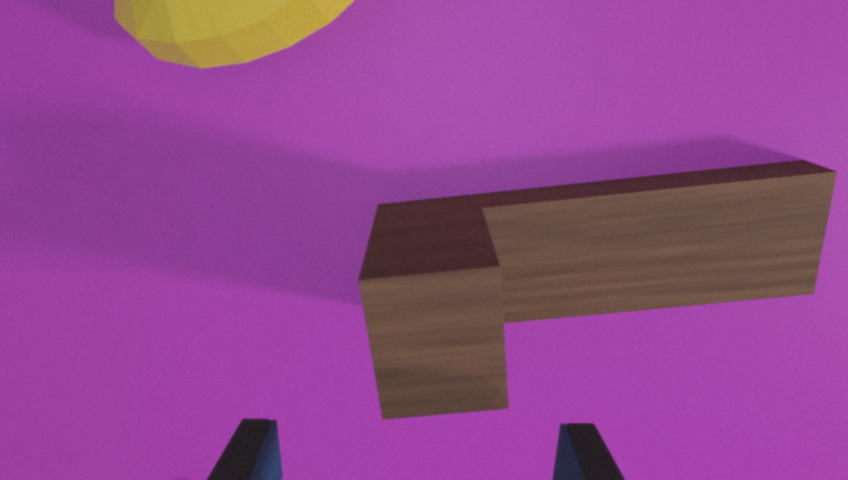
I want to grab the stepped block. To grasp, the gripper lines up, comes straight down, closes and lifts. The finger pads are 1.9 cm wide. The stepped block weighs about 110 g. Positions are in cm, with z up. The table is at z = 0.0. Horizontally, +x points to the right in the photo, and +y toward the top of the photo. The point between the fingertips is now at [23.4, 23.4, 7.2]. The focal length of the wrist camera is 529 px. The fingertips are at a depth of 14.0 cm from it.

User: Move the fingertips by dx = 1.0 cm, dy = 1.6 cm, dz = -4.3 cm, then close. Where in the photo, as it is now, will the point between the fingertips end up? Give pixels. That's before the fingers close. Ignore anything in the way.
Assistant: [449, 315]

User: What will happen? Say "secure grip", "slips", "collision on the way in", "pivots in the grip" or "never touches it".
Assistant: secure grip

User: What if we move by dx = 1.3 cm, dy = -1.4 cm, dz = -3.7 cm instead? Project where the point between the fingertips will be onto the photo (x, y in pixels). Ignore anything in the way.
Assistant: [459, 399]

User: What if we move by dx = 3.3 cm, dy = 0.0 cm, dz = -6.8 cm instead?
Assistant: [506, 317]

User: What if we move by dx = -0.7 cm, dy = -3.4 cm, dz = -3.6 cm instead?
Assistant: [398, 448]
